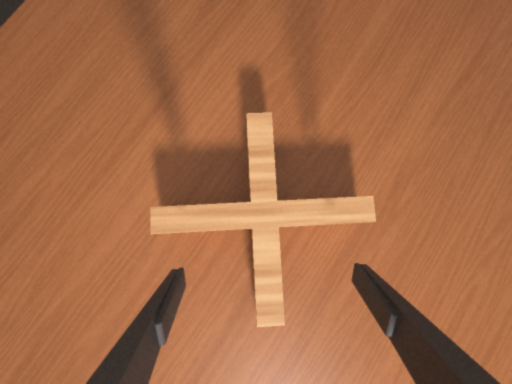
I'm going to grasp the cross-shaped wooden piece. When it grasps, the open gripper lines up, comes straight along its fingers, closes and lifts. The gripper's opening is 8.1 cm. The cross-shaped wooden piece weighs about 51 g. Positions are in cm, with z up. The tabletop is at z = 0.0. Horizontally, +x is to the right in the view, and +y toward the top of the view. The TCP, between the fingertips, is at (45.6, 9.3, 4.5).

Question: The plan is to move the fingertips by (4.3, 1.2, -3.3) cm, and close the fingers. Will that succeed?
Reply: No

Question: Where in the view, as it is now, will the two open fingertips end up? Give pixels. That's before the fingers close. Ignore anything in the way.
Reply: (268, 242) and (393, 239)

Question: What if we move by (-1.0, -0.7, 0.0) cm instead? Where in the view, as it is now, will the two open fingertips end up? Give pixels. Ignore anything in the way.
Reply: (164, 292) and (333, 287)
